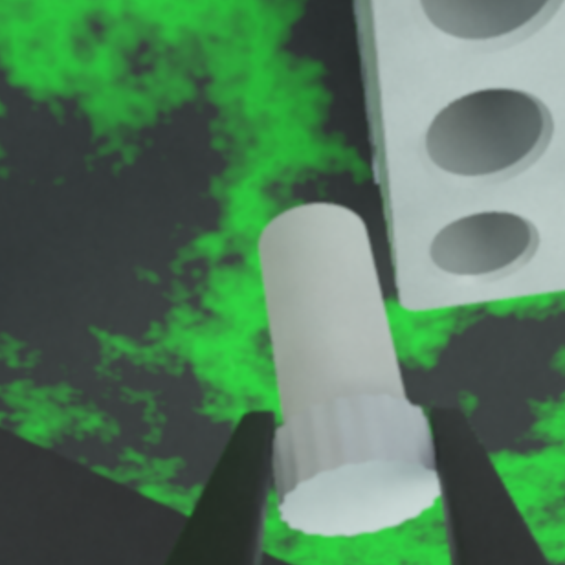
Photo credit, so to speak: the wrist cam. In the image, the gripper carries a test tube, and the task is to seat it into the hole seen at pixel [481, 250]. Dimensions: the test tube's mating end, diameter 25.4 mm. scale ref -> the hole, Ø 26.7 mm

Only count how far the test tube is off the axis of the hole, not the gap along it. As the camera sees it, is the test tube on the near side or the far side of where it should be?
the near side

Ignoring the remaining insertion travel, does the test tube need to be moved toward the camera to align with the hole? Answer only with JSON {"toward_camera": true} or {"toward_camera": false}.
{"toward_camera": false}

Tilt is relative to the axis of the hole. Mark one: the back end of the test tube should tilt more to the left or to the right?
left

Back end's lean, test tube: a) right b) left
a

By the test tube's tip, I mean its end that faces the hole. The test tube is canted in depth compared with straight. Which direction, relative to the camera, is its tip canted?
Away from the camera

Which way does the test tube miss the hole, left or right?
left
